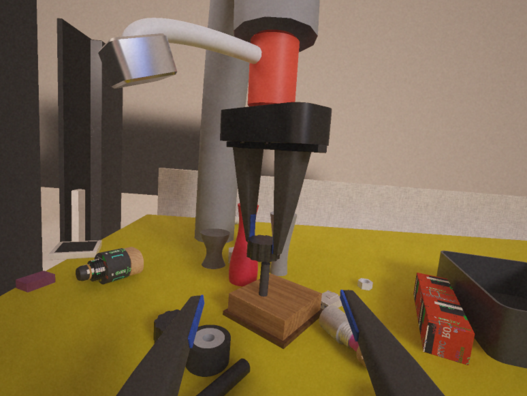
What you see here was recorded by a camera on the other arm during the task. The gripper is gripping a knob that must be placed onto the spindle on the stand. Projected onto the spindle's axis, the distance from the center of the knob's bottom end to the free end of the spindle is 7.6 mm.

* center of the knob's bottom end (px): (263, 256)
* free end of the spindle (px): (265, 263)
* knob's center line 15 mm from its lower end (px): (264, 241)
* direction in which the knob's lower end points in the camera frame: [-0.08, 0.99, 0.13]
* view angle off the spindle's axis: 69°
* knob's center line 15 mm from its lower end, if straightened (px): (264, 241)
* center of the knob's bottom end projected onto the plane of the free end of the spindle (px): (262, 263)
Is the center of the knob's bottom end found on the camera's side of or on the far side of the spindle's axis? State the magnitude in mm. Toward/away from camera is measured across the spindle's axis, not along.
Unclear from this view: somewhere between 10.0 mm to the camera's side and 2.0 mm to the far side. A closer look or another angle would help.
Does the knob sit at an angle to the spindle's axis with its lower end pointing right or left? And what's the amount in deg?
0°
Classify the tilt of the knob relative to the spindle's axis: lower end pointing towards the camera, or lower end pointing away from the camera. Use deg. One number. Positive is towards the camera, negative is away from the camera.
0
